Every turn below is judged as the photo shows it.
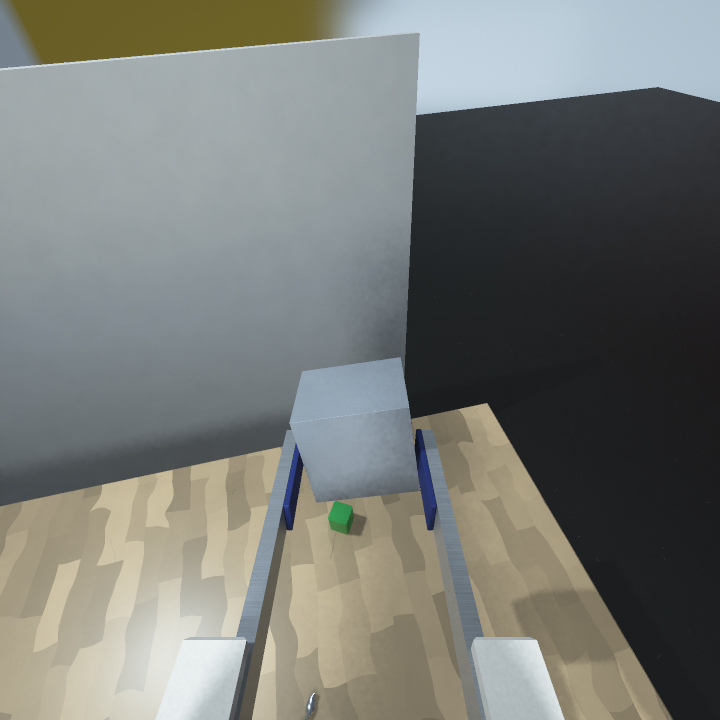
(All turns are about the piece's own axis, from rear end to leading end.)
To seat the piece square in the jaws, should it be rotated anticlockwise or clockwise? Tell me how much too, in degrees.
clockwise, 10°
